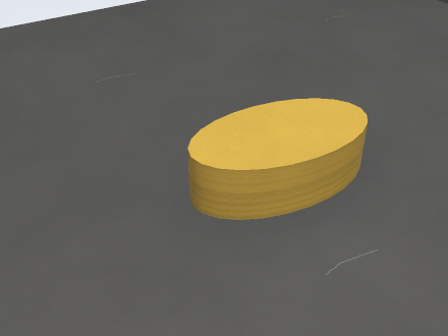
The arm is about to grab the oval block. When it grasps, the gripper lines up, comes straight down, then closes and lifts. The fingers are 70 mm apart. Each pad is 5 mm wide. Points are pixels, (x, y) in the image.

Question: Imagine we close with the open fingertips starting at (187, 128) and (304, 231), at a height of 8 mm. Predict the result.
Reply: It's held firmly, and lifts cleanly.
